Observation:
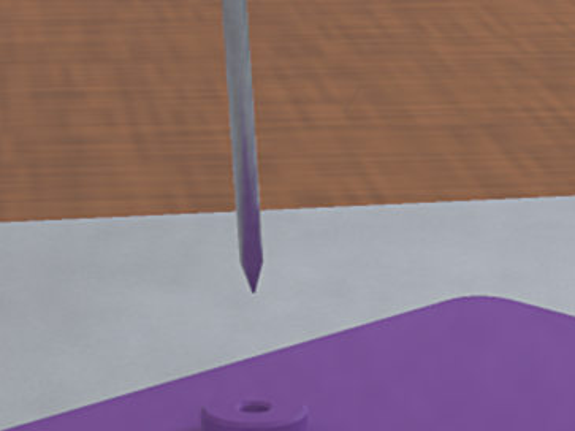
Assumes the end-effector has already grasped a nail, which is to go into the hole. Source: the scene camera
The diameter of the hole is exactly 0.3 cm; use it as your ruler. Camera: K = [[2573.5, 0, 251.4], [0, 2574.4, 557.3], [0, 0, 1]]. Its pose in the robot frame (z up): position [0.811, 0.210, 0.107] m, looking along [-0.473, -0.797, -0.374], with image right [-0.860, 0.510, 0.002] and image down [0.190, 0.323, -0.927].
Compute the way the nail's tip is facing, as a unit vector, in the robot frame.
[-0.18, -0.18, -0.97]
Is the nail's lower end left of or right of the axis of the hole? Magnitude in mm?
left, 0.1 mm
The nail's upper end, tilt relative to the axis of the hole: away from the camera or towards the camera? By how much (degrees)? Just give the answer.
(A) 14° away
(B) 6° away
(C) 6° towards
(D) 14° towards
D
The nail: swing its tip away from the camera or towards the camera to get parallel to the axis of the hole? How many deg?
towards, 14°
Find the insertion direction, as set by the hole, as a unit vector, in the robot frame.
[0.00, 0.00, -1.00]
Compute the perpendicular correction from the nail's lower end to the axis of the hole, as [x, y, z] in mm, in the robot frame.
[-0.1, 0.0, 0.0]
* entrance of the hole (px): (254, 406)
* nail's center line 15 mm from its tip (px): (243, 148)
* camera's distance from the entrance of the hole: 24.5 cm
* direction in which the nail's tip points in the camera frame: [0.06, 0.81, 0.59]
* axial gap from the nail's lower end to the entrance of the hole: 11.3 mm
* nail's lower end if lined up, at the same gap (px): (254, 292)
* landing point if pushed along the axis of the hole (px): (253, 406)
